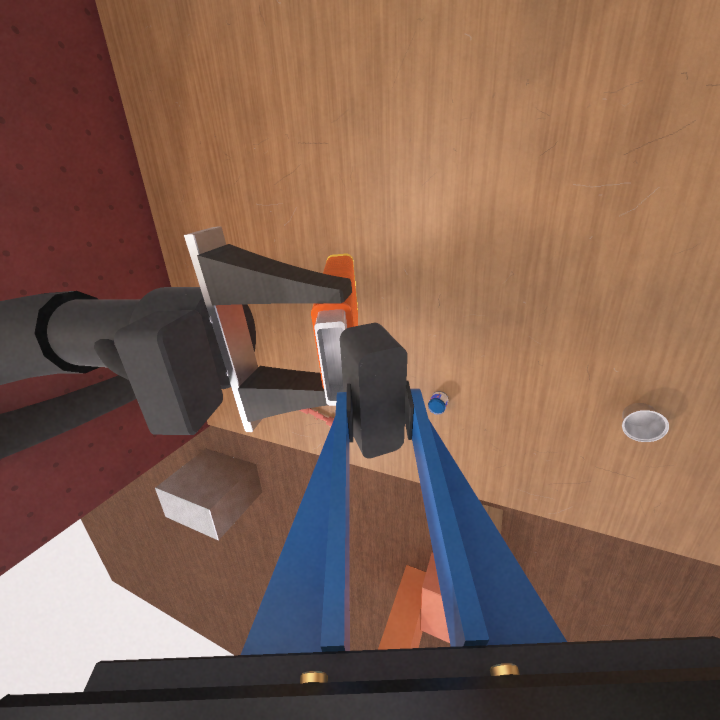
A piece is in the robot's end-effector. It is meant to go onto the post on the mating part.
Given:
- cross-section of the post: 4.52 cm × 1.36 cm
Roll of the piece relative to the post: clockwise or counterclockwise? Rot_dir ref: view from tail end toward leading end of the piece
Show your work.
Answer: Across its leading end, its midline runs from [342, 382] to [383, 372]
Matched to the post, that would run from [342, 383] to [383, 372]
So it's rolled about 2° clockwise
Final answer: Clockwise

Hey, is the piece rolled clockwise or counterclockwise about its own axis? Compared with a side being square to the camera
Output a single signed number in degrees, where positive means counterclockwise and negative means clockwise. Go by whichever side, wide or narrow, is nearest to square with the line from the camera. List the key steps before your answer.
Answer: Across its leading end, its midline runs from [342, 382] to [383, 372]
Square to the camera, that would run from [345, 389] to [381, 365]
So it's rolled about 26° clockwise
Final answer: -26

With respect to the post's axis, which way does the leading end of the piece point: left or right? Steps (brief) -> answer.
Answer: Leading end at [363, 377]
20 mm back along its center line: [381, 404]
If it were straight, that would be at [364, 405]
The difference has a component of 17.4 px right
At about 2.62 px/mm, that's 17.4 / 2.62 = 6.6 mm
Its tail end leans asin(6.6 / 20) = 19° that way, so its leading end points left
Final answer: Left

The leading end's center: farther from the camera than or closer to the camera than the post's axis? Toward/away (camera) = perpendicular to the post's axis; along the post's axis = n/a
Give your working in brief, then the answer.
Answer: Leading end at [363, 377], post at [335, 366]
Gap along the axis ≈ 16.1 mm
Pushed straight on, it lands at [362, 359]
Its miss has a component of 7.8 px closer to the camera
Scale that way ≈ 1.84 px/mm
Offset = 7.8 / 1.84 = 4.2 mm
Final answer: Closer

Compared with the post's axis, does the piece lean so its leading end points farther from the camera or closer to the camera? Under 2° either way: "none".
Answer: none

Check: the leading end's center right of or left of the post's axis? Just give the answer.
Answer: Right

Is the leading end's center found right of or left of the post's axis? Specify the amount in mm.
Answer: 12.9 mm right

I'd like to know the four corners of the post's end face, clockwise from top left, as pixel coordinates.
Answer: [313, 323], [344, 321], [353, 403], [327, 405]

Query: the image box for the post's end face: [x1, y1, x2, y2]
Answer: [313, 321, 353, 405]

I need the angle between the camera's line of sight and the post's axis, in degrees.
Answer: 30

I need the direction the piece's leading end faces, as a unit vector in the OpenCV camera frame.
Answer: [-0.34, -0.48, 0.81]

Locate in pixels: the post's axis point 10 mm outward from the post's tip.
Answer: [333, 377]

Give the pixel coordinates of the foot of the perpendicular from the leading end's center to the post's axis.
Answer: [333, 384]

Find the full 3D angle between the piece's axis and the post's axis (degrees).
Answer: 19
